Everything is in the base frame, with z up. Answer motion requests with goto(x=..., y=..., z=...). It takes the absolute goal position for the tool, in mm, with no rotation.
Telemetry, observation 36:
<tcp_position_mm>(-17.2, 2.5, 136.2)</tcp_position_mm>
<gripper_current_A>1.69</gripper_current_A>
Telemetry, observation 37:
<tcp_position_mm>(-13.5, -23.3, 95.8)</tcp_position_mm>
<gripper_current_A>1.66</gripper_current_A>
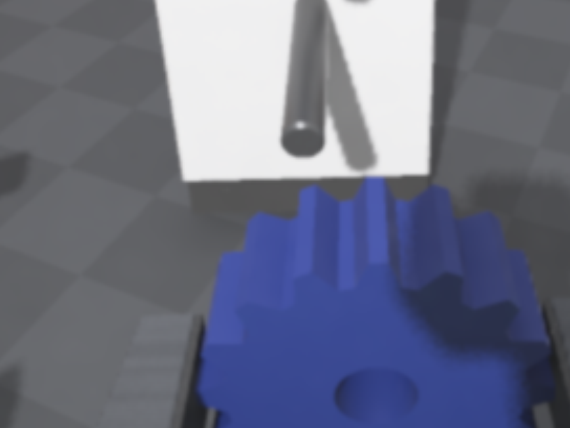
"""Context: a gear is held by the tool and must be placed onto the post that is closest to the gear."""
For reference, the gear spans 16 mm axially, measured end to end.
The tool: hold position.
goto(x=-13.5, y=-23.3, z=95.8)
